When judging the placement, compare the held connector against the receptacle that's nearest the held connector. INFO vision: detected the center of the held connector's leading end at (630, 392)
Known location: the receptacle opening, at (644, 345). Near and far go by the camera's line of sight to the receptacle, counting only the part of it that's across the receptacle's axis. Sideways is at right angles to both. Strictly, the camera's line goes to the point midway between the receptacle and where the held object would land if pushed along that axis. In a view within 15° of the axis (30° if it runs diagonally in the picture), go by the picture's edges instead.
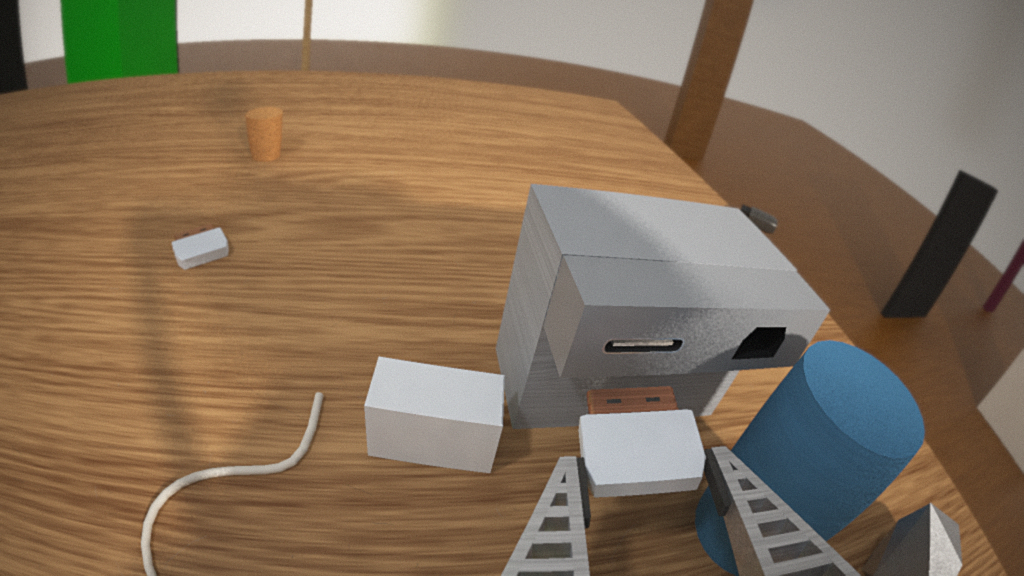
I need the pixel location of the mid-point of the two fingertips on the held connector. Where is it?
(644, 459)
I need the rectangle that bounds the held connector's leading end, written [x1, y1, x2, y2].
[586, 385, 671, 398]
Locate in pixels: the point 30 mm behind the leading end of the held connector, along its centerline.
(646, 477)
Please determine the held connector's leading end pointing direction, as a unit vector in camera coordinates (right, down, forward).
[0.01, -0.59, 0.81]
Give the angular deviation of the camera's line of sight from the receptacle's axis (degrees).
51 degrees
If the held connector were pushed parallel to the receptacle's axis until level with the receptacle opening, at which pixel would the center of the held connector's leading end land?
(618, 366)
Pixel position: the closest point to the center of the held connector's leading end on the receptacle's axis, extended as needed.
(657, 371)
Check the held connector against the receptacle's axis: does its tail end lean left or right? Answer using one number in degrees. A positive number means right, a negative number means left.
-8
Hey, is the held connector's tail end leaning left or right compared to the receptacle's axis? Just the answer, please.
left
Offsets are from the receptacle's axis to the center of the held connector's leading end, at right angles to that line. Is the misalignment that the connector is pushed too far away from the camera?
Yes
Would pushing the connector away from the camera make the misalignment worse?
Yes
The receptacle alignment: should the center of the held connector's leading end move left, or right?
right
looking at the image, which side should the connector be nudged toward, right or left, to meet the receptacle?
right
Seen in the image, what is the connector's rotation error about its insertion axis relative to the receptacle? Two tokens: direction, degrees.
anticlockwise 12
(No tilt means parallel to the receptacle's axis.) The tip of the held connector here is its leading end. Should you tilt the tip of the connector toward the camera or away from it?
toward
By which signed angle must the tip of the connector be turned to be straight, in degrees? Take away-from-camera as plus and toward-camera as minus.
-7°
